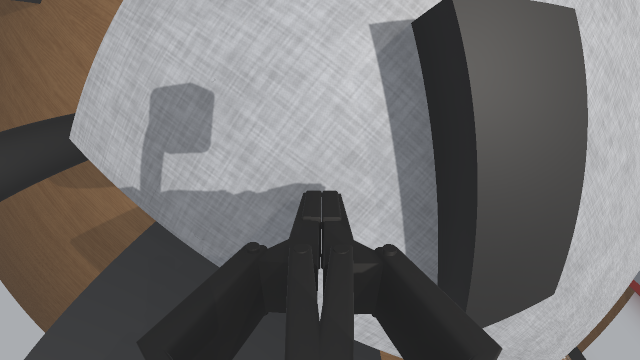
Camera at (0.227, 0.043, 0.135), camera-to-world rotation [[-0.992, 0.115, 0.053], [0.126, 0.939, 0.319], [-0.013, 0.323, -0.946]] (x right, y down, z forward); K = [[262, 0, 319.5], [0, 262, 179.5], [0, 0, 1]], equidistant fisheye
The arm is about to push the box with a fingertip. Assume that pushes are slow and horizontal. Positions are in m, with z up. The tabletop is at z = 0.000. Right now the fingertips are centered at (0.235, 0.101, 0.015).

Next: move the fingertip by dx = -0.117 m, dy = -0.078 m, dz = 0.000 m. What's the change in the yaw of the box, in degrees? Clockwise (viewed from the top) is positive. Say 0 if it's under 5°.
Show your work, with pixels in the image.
The push goes from (321, 213) to (518, 51).
In the image, it goes mostly right.
The center of mass is at (512, 177). Projected to the push's height, it's at (504, 172).
The push's line passes above the center of mass.
Pushing right, above the center of mass, turns it clockwise.
Answer: 37

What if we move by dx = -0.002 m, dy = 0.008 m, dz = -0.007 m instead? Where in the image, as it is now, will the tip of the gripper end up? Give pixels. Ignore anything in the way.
(326, 220)
